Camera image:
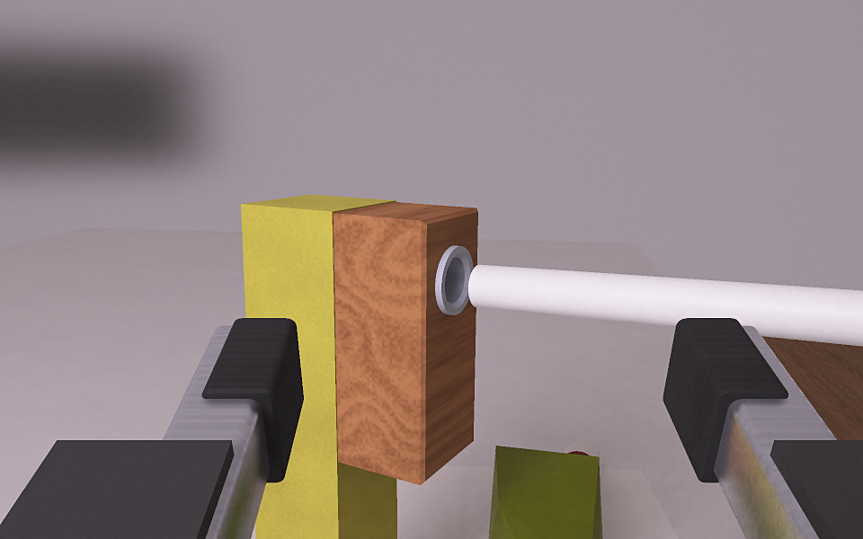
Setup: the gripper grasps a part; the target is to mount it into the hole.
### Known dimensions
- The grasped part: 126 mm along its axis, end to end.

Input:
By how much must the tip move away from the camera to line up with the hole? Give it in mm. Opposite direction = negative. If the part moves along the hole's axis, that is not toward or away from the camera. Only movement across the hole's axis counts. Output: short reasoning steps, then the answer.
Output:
Tip at (478, 286), hole at (458, 280)
Gap along the axis ≈ 8.2 mm
Pushed straight in, it lands at (452, 282)
Its miss has a component of 5.4 px toward the camera
Scale that way ≈ 1.58 px/mm
Offset = 5.4 / 1.58 = 3.4 mm
Answer: 3.4
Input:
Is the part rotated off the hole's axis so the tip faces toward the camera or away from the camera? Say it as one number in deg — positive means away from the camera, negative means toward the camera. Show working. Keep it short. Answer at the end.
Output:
If it were straight, the part would be seen about 65° from end-on
It's seen about 63° from end-on
Its tail end leans 65 - 63 = 2° toward the camera, so its tip points away from the camera
Answer: 2
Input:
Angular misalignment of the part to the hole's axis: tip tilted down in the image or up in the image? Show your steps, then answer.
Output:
Tip at (478, 286)
50 mm back along its center line: (661, 301)
If it were straight, that would be at (662, 309)
The difference has a component of 8.1 px up in the image
At about 4.09 px/mm, that's 8.1 / 4.09 = 2.0 mm
Its tail end leans asin(2.0 / 50) = 2° that way, so its tip points down in the image
Answer: Down
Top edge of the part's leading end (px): (480, 264)
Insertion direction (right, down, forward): [-0.87, -0.11, 0.48]
